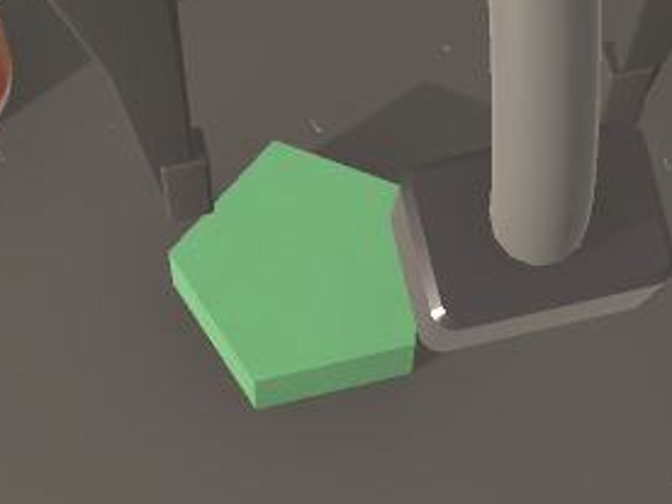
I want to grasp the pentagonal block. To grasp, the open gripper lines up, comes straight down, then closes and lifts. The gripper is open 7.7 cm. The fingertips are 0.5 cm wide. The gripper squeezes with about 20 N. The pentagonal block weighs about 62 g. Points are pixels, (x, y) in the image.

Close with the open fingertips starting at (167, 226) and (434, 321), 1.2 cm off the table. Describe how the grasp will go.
It's held firmly, and lifts cleanly.
